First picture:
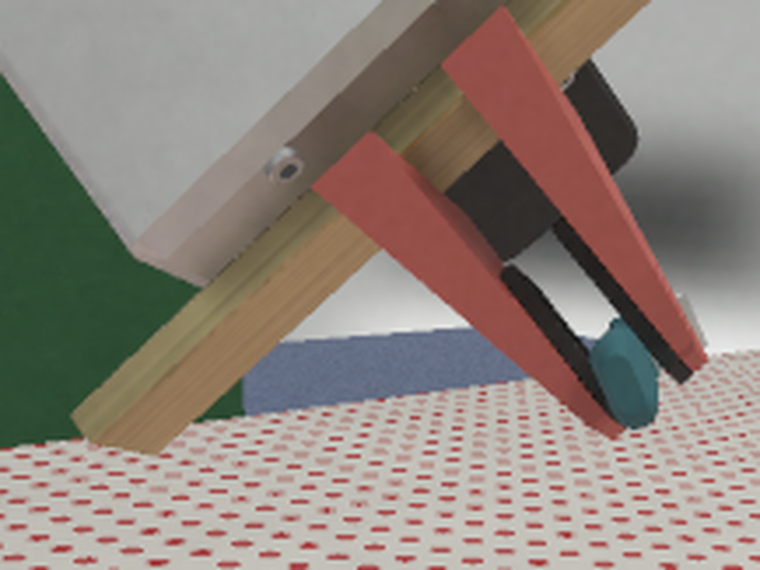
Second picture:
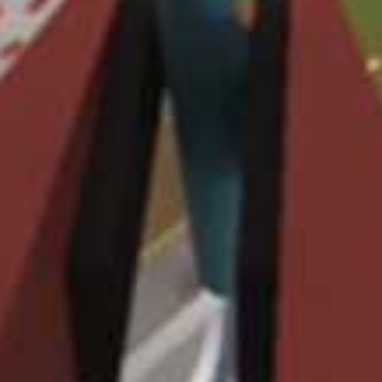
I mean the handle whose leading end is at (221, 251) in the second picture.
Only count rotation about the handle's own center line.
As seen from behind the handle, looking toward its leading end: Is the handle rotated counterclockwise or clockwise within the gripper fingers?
counterclockwise
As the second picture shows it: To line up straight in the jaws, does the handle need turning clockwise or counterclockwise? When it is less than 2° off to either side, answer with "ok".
clockwise
